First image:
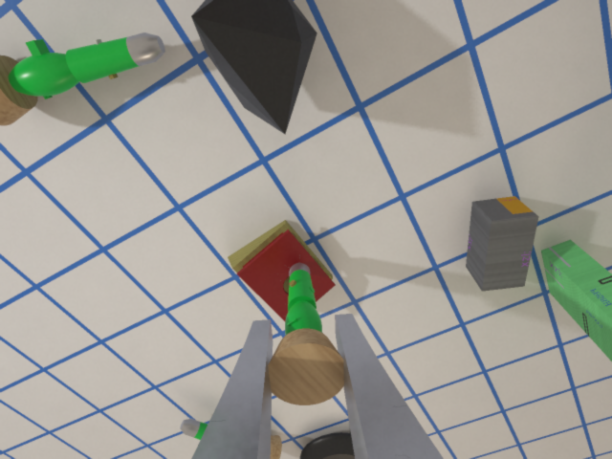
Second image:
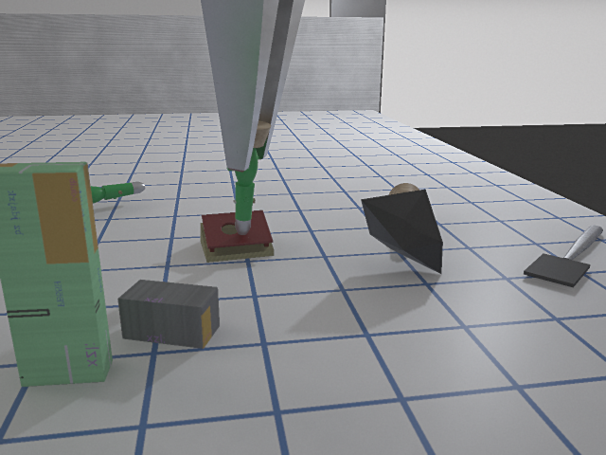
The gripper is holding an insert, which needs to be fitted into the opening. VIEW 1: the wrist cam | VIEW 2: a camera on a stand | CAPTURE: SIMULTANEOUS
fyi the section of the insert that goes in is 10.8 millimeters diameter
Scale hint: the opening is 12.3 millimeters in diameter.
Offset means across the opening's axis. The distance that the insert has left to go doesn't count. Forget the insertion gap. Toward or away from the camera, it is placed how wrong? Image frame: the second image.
Too much toward the camera

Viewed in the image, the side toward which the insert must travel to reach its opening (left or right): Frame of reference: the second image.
Left

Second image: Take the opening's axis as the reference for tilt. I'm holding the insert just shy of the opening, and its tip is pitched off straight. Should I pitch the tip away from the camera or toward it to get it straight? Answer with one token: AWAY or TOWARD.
AWAY

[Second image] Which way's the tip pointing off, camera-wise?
Toward the camera.
